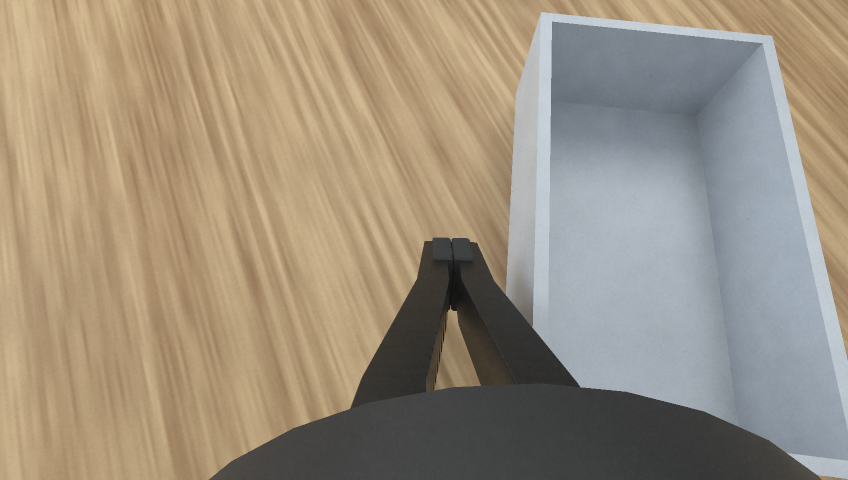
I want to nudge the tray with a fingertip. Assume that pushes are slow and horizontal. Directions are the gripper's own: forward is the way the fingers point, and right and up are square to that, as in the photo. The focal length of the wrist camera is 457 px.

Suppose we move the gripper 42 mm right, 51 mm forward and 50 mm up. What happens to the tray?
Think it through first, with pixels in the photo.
The push goes from [449, 262] to [559, 92].
In the photo, it goes mostly up.
The center of mass is at [633, 235]. Projected to the push's height, it's at [641, 227].
The push's line passes left of the center of mass.
Pushing up, left of the center of mass, turns it clockwise.
Answer: It slides, and turns clockwise by about 10° (seen from above).
